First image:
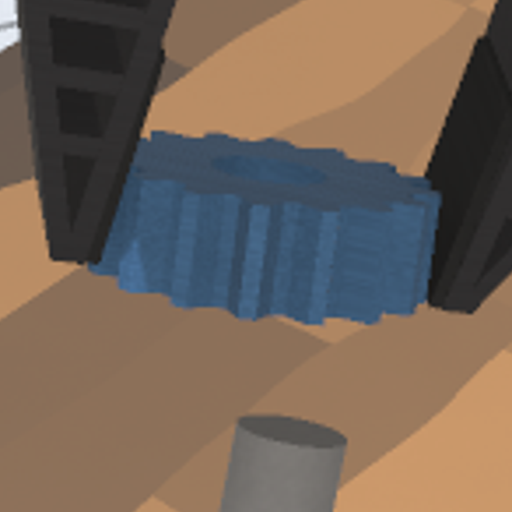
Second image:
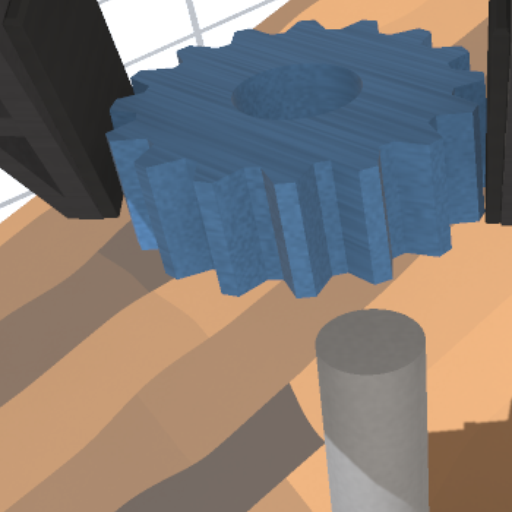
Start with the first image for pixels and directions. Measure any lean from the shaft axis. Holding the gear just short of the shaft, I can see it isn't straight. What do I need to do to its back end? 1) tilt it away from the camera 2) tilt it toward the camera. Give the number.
1

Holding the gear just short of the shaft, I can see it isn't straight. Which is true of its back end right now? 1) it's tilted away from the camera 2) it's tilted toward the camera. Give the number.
2

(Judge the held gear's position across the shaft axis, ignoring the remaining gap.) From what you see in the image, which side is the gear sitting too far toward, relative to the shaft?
The left

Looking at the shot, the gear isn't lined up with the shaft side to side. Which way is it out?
Left

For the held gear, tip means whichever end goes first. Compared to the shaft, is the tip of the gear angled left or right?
Right.

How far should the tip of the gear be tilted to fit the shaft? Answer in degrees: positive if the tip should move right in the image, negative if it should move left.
-3.3°

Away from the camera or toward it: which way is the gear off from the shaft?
away

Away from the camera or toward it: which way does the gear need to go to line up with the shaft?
toward
